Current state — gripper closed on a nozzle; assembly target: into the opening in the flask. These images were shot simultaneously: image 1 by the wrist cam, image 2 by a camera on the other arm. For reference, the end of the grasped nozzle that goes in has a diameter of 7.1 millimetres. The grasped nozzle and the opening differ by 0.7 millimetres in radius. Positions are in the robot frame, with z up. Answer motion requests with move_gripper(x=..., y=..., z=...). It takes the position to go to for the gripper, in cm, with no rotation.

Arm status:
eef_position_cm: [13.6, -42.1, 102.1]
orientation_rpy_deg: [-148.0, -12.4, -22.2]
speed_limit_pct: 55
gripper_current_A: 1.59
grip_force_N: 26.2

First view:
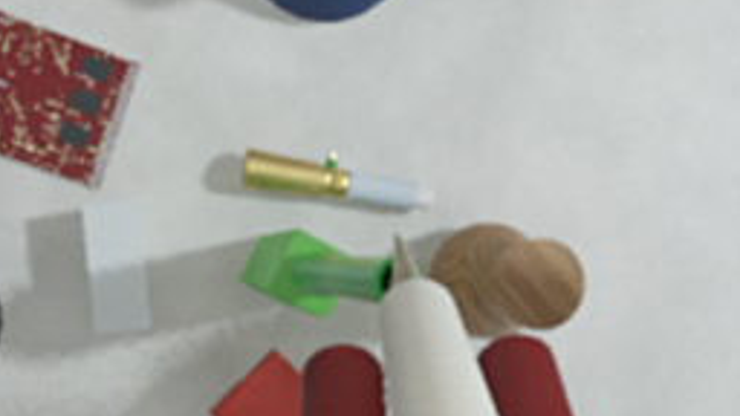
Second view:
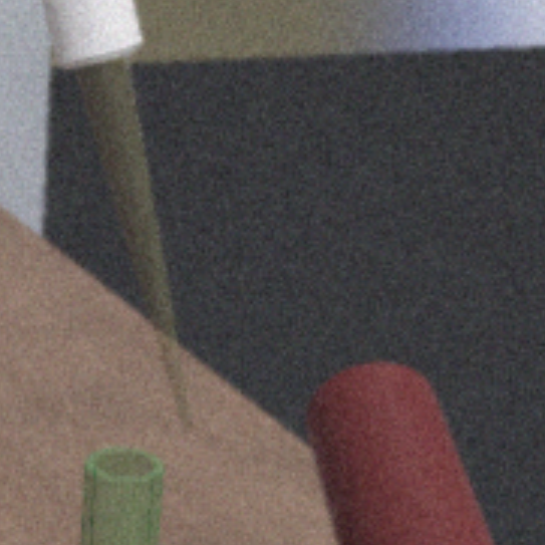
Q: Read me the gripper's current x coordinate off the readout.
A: 13.6 cm
